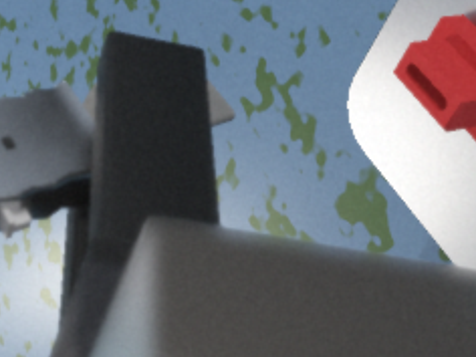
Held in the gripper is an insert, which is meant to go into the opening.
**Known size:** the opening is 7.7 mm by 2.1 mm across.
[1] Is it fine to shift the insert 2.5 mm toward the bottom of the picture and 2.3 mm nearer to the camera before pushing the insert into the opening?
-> No. Swing the insert's back end 7.1 degrees toward the top of the picture, pivoting on its tip. Then make that move, and push it straight in.

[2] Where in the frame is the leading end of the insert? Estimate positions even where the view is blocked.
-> [218, 97]

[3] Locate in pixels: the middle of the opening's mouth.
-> [425, 86]

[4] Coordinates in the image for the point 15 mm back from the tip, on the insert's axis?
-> [104, 131]

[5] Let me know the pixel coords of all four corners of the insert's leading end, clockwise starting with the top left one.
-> [203, 73], [237, 114], [234, 121], [200, 81]

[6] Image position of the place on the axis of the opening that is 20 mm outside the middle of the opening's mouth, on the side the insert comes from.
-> [304, 106]

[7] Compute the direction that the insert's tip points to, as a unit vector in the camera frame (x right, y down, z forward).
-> [0.82, -0.18, 0.54]

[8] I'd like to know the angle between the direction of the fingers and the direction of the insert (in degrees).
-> 58.0 degrees

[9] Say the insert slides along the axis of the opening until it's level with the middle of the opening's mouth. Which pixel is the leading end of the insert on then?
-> [408, 69]

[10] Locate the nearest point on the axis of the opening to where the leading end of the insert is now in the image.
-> [233, 117]
